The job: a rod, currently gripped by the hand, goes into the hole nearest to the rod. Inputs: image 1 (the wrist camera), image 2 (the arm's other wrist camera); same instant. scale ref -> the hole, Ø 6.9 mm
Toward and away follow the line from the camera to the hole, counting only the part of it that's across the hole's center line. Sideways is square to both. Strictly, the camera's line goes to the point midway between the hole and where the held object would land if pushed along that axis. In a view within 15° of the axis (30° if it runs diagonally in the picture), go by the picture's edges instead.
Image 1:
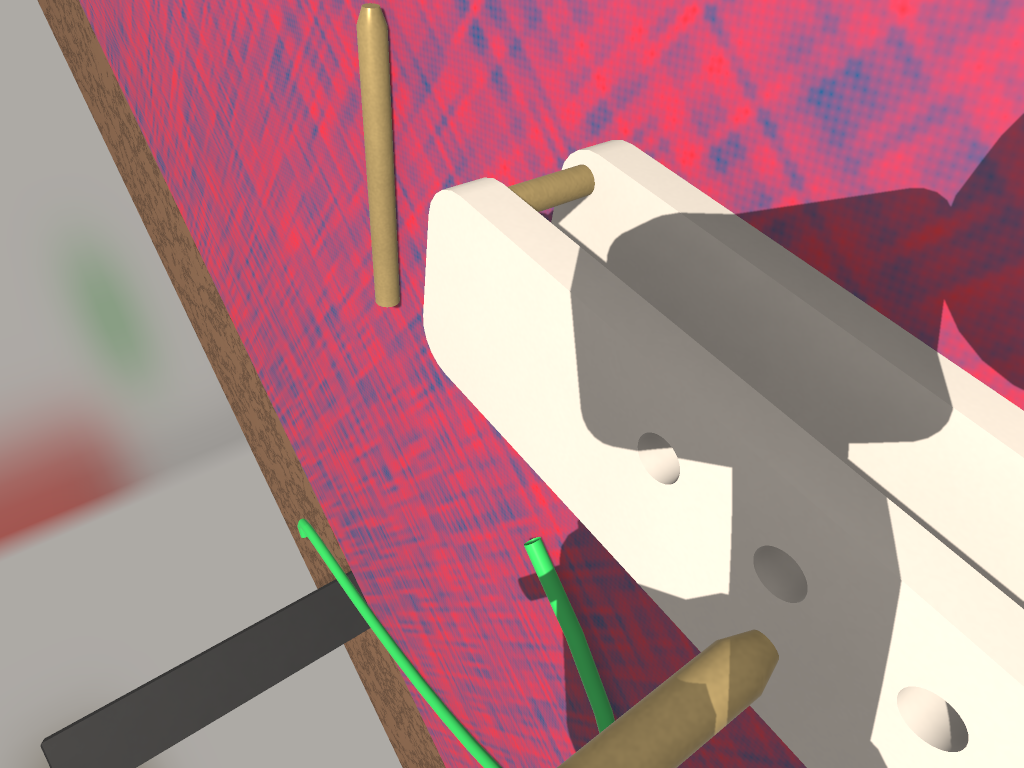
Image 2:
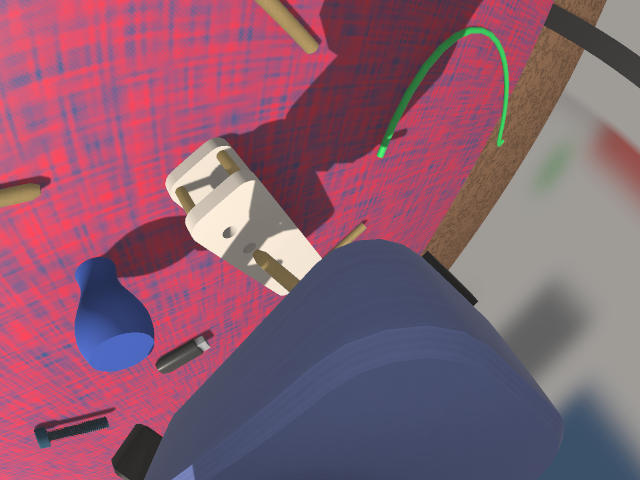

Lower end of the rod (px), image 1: [764, 645]
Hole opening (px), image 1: [779, 574]
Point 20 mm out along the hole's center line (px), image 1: [649, 677]
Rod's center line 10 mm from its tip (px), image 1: [692, 705]
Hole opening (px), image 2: [249, 248]
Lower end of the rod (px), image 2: [255, 253]
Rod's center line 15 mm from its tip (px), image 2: [279, 273]
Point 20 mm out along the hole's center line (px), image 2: [272, 280]
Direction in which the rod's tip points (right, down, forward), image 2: [-0.73, -0.54, 0.40]
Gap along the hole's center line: 7 mm
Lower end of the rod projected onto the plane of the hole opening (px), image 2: [248, 242]
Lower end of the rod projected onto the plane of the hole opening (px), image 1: [804, 611]
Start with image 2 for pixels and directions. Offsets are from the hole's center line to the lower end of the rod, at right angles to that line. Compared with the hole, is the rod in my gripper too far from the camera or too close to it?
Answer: It's too close to the camera.
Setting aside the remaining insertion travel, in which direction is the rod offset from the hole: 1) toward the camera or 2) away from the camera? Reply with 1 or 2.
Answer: 1
